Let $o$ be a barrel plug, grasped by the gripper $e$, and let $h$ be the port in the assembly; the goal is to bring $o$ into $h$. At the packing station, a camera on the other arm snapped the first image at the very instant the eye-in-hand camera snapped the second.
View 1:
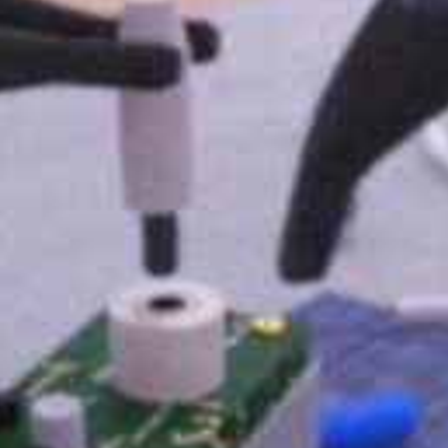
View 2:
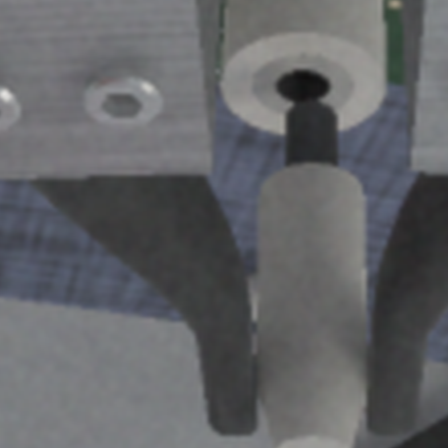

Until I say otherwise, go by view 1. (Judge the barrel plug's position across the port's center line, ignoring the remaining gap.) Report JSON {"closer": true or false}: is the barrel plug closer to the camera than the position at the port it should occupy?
{"closer": false}

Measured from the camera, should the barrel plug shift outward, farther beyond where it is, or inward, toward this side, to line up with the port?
Inward
